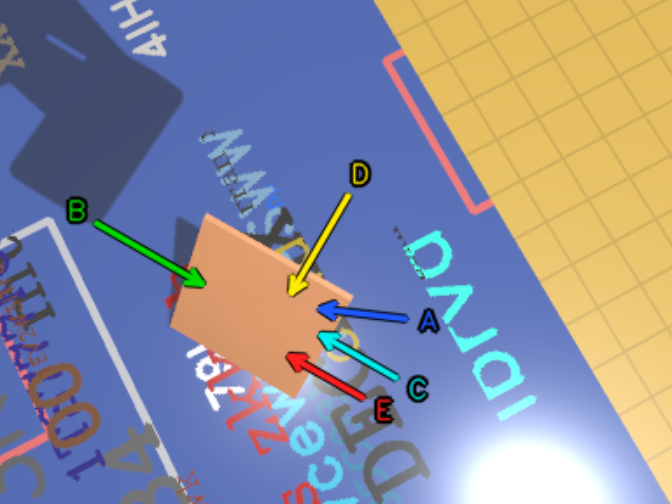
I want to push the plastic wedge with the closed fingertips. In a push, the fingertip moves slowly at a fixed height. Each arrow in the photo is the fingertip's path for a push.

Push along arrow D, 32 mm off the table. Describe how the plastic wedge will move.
It slides, and turns clockwise by about 15° (seen from above).
